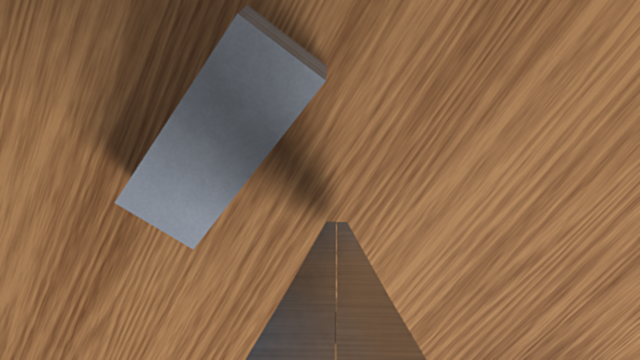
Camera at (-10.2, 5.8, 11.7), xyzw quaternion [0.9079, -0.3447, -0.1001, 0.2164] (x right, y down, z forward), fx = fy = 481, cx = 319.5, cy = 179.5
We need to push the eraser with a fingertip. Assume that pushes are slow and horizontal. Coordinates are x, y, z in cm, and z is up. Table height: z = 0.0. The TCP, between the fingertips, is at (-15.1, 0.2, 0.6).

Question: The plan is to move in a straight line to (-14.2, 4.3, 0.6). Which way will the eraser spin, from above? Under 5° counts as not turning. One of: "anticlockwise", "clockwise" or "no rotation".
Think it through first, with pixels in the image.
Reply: The push goes from (336, 233) to (251, 106).
In the image, it goes mostly up.
The center of mass is at (218, 135).
The push's line passes right of the center of mass.
Pushing up, right of the center of mass, turns it counterclockwise.
Answer: anticlockwise

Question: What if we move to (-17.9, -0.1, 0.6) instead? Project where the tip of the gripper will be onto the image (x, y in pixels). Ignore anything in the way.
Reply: (270, 292)

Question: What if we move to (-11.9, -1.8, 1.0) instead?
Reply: (480, 224)

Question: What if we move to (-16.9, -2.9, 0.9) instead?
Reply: (359, 339)
